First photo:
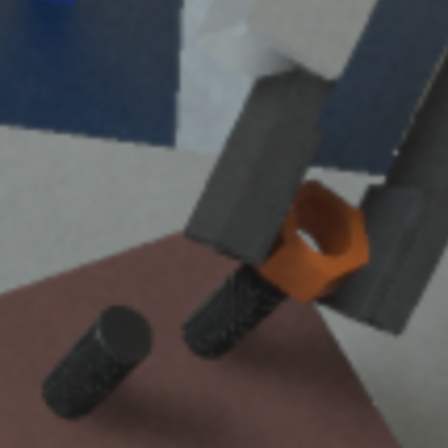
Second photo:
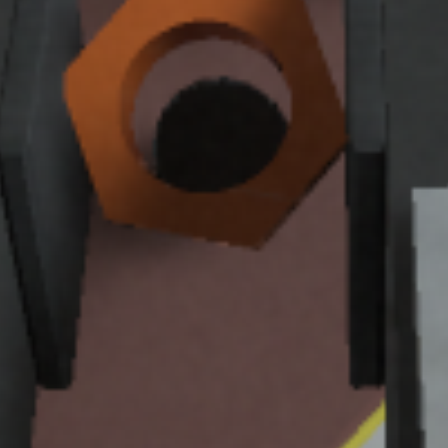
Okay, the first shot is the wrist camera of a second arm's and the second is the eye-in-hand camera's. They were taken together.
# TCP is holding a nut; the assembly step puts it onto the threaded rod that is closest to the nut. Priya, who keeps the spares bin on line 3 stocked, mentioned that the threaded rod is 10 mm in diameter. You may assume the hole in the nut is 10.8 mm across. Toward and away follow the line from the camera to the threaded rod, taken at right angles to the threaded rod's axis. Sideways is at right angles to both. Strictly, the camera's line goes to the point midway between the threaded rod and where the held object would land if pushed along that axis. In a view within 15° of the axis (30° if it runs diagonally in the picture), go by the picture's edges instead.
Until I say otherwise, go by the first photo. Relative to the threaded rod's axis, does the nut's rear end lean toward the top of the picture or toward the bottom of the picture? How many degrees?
0.8 degrees up
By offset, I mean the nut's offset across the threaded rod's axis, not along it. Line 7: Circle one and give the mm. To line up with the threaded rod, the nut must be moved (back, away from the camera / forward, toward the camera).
Back, away from the camera, 1 mm
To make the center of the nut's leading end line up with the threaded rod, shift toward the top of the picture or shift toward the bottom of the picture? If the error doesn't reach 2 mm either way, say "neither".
neither
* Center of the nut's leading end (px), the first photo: (294, 255)
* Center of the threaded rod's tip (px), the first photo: (271, 274)
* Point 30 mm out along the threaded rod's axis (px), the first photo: (374, 176)
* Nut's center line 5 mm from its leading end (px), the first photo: (311, 238)
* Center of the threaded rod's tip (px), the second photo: (220, 145)
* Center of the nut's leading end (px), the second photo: (213, 119)
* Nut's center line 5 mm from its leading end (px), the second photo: (208, 111)
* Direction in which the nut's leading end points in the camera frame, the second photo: [0.03, 0.22, 0.97]
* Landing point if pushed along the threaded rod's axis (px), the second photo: (220, 133)
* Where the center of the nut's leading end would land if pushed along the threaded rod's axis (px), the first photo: (270, 278)
